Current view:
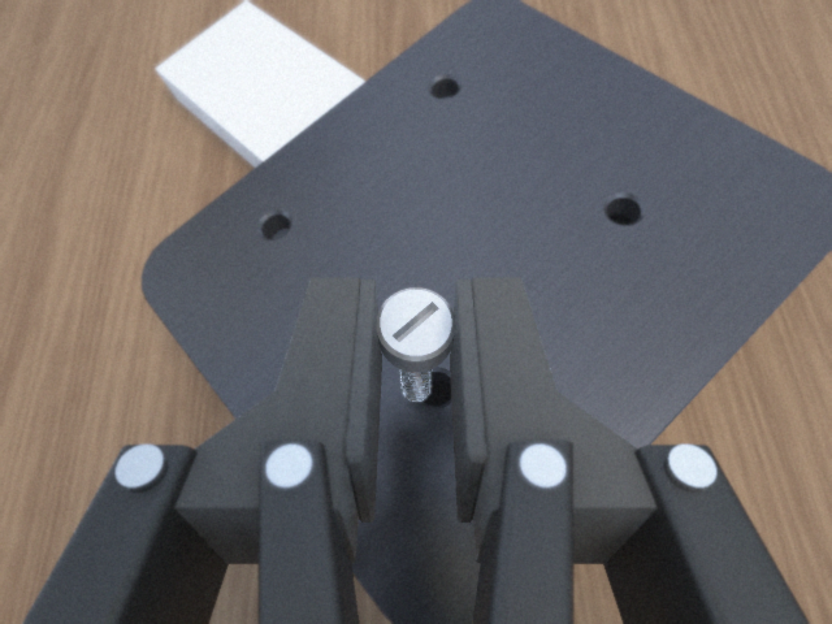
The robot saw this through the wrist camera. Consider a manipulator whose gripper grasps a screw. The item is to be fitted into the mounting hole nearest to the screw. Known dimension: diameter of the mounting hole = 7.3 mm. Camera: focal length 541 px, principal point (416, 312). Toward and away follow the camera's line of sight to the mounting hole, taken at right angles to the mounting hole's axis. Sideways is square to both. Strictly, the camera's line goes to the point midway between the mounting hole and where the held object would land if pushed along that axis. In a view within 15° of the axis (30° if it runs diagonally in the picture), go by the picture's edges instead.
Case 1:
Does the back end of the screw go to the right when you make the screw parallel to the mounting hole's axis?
No
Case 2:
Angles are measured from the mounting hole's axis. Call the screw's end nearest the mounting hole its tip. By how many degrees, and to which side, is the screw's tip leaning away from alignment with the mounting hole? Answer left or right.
7 degrees, left
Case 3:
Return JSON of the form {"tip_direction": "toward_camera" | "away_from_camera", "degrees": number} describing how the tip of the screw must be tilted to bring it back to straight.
{"tip_direction": "toward_camera", "degrees": 4}
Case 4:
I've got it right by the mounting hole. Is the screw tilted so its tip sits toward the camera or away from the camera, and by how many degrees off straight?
Tip away from the camera, 4°
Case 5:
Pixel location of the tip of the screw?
(415, 388)
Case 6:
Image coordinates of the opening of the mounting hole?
(435, 387)
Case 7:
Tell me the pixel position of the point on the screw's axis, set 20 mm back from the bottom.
(415, 356)
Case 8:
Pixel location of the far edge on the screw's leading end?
(410, 375)
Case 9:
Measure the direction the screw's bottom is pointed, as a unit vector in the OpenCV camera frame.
[0.00, 0.40, 0.92]
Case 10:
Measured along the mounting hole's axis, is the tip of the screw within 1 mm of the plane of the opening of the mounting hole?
Yes
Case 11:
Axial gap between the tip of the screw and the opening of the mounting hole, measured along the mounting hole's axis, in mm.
1 mm
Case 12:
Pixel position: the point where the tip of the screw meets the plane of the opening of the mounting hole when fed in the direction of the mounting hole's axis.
(416, 388)
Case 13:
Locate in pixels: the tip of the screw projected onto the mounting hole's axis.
(435, 386)
